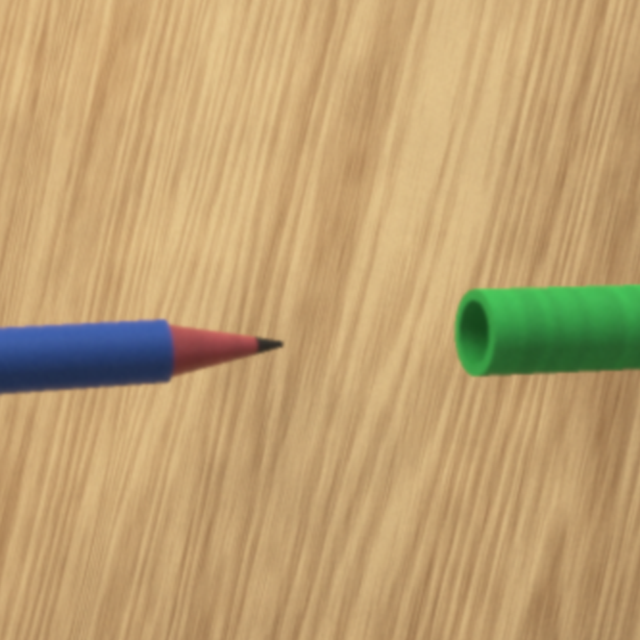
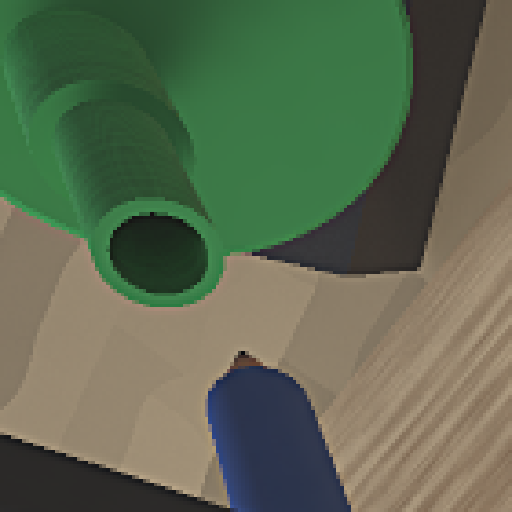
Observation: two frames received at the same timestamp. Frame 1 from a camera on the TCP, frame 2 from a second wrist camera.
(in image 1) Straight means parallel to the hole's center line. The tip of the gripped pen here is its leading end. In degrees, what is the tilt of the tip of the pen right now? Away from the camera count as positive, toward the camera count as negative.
+5°
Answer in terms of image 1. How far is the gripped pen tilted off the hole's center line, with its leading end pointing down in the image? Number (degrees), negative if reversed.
-1
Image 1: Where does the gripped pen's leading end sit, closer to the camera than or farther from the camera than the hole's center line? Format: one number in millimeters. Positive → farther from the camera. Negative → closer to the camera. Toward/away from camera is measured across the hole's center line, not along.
3.3
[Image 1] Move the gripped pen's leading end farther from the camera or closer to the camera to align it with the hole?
closer
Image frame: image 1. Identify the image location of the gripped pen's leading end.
[282, 344]
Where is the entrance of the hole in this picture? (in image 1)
[473, 332]
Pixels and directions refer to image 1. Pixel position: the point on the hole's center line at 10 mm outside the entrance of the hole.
[395, 335]
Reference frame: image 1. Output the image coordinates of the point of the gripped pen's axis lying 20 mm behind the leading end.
[117, 354]
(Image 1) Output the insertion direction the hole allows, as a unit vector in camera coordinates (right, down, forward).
[0.98, -0.04, 0.19]
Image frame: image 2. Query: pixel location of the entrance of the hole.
[159, 254]
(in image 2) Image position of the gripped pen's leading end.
[242, 355]
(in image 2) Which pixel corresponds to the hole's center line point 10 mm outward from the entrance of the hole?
[175, 290]
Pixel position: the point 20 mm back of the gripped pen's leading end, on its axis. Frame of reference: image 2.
[267, 433]
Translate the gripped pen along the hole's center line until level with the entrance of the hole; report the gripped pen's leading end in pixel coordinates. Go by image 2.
[200, 267]
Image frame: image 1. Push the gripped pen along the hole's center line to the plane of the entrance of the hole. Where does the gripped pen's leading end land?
[461, 337]
